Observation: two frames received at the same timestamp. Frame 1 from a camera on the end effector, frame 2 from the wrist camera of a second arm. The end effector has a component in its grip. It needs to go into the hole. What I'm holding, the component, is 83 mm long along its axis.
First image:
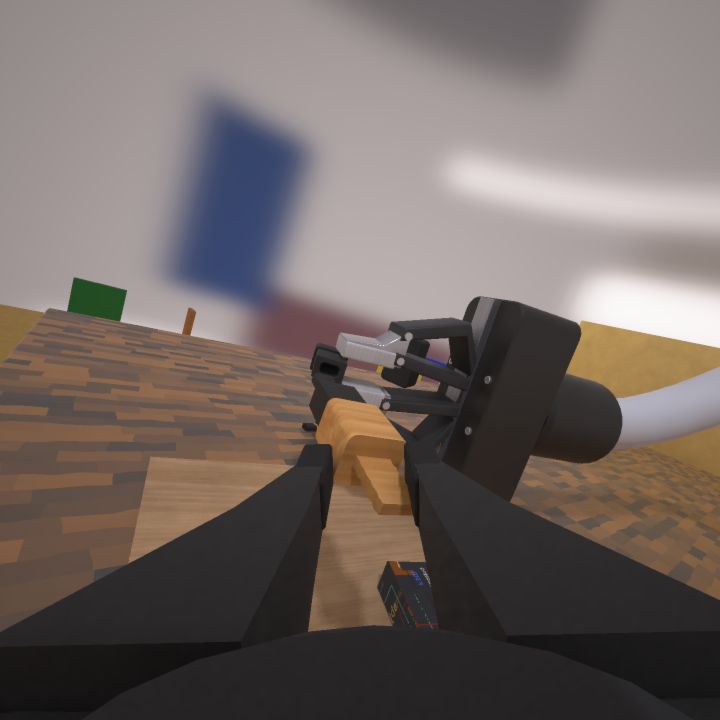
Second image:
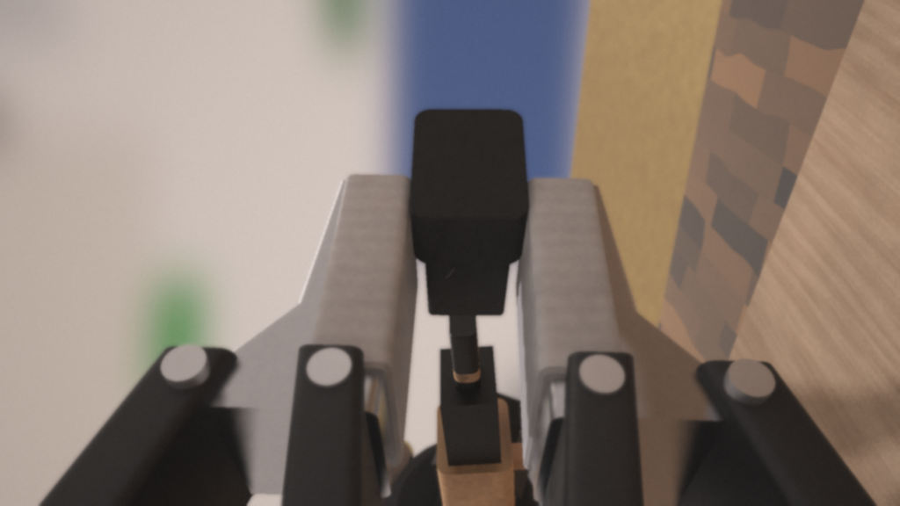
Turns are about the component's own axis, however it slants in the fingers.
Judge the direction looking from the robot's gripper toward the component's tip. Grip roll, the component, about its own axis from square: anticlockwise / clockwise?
clockwise
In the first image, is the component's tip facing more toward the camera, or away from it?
away
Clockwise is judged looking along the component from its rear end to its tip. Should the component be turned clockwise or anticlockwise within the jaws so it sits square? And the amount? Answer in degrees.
anticlockwise, 24°
